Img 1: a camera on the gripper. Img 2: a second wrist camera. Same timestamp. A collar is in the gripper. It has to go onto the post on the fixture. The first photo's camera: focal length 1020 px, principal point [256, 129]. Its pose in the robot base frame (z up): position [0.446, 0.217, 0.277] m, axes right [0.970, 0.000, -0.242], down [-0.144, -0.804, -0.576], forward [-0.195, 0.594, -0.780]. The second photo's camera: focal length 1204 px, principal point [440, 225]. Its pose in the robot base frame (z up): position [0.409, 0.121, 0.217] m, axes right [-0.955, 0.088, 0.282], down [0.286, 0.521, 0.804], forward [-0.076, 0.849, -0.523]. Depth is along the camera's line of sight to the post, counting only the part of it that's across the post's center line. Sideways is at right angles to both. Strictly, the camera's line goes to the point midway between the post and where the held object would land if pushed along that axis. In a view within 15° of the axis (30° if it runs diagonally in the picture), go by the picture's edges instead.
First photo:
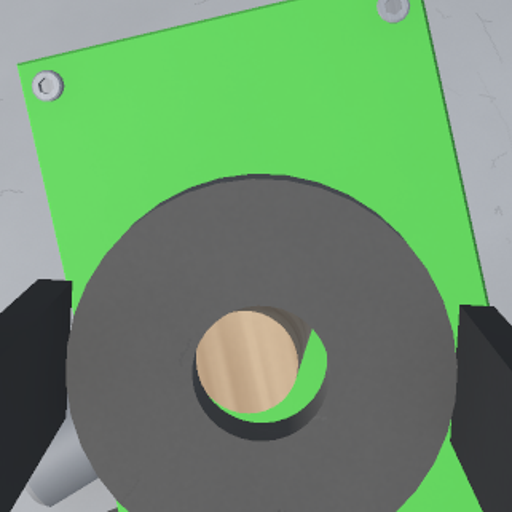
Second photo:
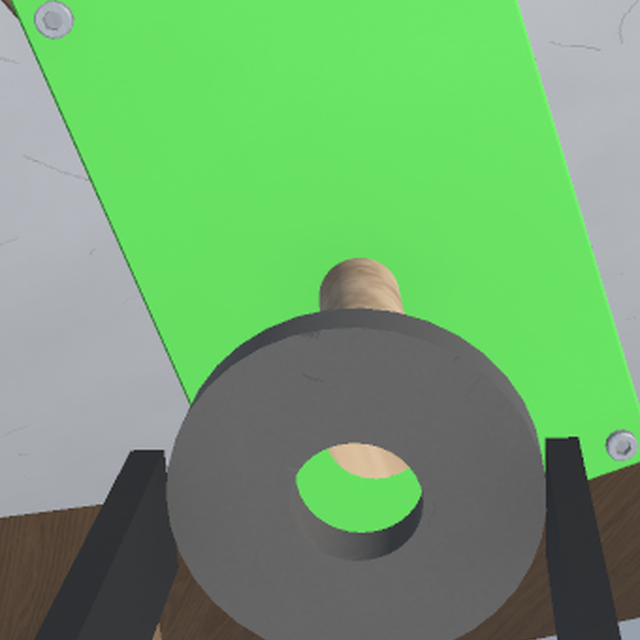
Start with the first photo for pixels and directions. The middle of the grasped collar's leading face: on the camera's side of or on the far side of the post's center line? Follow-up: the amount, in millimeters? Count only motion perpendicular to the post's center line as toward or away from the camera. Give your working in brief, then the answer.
The first photo: leading end at [261, 358], post at [246, 362]
The second photo: leading end at [360, 476], post at [377, 432]
Let g be the gap along the axis, d the offset away from the first photo's camera, and s the offset to the right in the first photo
s ≈ 1.6 mm
In the first photo it looks -1.3 mm out along the axis: 0.31 g + 0.95 d - 0.02 s = -1.3
In the second photo it looks 5.3 mm out along the axis: 0.47 g - 0.8 d - 0.39 s = 5.3
Solving: g = 6.6 mm, d = -3.5 mm
Answer: 3.5 mm to the camera's side

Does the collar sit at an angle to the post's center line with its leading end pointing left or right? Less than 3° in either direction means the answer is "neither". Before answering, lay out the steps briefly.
Leading end at [261, 358]
10 mm back along its center line: [260, 382]
If it were straight, that would be at [250, 382]
The difference has a component of 9.2 px right
At about 8.51 px/mm, that's 9.2 / 8.51 = 1.1 mm
Its tail end leans asin(1.1 / 10) = 6° that way, so its leading end points left
Answer: Left

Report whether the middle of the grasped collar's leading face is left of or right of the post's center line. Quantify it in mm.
1.6 mm right
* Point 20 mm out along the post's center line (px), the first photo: [220, 411]
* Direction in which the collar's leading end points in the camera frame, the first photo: [0.02, -0.06, 1.00]
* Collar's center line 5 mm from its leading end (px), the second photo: [357, 496]
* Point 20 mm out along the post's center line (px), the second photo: [387, 510]
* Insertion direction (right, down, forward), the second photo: [-0.11, -0.30, 0.95]
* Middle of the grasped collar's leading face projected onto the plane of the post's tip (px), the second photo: [357, 451]
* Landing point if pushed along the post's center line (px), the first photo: [268, 344]
